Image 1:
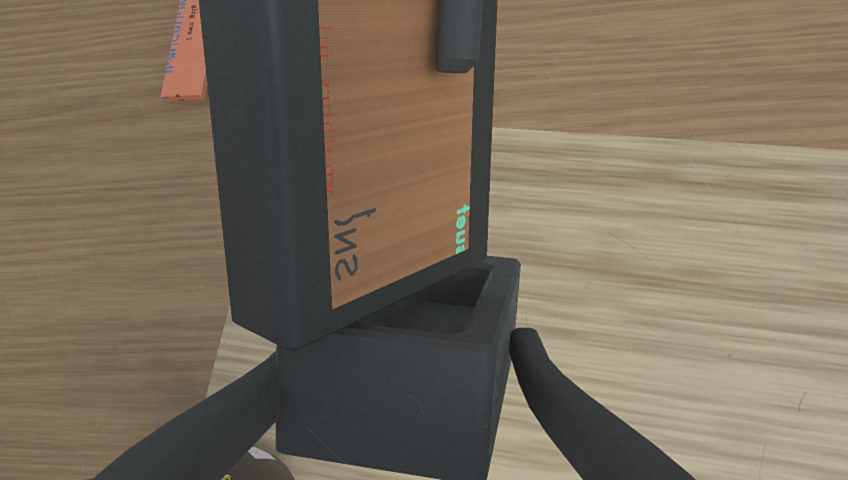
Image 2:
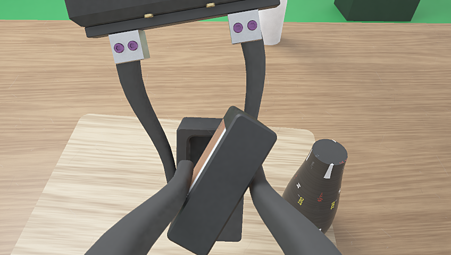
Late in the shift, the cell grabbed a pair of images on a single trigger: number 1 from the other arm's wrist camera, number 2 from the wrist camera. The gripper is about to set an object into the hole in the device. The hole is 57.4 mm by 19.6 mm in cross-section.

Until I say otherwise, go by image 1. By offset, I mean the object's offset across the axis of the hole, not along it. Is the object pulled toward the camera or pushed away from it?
pulled
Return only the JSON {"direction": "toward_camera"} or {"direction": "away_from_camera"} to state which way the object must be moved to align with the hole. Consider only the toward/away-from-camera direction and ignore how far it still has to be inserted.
{"direction": "away_from_camera"}
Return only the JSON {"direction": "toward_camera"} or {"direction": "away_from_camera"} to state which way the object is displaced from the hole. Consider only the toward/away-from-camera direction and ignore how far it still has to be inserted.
{"direction": "toward_camera"}
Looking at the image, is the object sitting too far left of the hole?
Yes
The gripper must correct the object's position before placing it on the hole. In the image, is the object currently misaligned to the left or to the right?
To the left
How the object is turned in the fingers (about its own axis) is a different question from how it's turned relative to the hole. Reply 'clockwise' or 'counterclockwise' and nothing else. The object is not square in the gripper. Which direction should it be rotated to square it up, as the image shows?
counterclockwise
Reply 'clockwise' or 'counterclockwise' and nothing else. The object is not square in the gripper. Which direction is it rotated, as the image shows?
clockwise
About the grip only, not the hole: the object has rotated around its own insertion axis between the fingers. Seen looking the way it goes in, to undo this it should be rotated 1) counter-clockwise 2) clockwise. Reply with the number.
1
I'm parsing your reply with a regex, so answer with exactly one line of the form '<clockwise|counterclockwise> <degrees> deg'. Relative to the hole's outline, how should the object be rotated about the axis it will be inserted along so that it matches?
counterclockwise 28 deg
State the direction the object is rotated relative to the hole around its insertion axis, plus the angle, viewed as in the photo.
clockwise, 28°
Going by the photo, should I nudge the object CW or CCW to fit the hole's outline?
Nudge it 28° CCW.
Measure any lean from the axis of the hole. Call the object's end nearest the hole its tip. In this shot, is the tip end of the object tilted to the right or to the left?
It's tilted to the right.
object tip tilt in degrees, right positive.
3
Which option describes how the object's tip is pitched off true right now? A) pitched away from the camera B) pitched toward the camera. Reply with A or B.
A
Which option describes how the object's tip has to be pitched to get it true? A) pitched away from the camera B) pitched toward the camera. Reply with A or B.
B
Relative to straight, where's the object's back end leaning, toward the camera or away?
It's leaning toward the camera.
